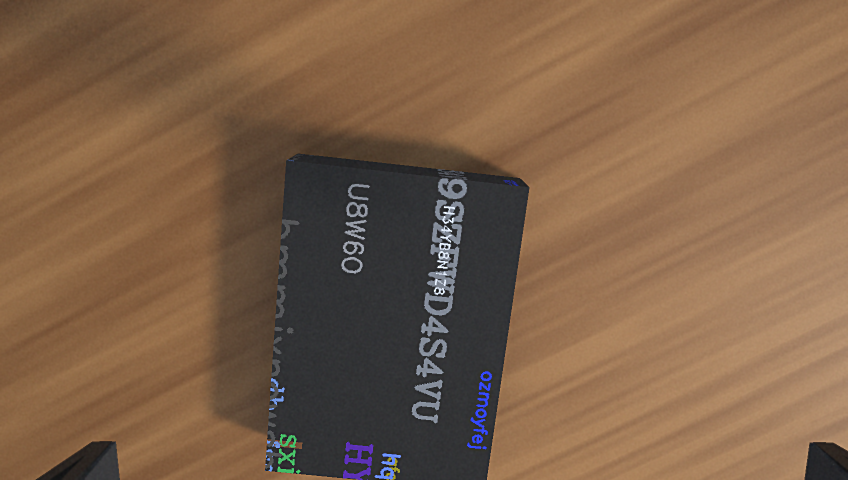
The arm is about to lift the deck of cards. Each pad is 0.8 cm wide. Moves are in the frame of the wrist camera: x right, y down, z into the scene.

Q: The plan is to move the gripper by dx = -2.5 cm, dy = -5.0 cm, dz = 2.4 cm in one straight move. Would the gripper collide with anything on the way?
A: No

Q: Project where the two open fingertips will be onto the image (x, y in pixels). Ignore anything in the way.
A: (41, 165) and (608, 167)

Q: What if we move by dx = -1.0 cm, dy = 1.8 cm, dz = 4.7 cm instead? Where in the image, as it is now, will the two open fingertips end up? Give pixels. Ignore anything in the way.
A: (164, 474) and (648, 475)

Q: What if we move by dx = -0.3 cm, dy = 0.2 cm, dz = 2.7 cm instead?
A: (164, 431) and (719, 431)

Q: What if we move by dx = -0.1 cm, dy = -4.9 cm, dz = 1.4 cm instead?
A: (147, 166) and (757, 168)

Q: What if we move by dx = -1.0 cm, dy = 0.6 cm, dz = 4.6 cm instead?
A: (163, 425) and (651, 426)

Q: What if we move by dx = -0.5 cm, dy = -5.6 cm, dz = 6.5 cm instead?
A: (213, 157) and (647, 159)
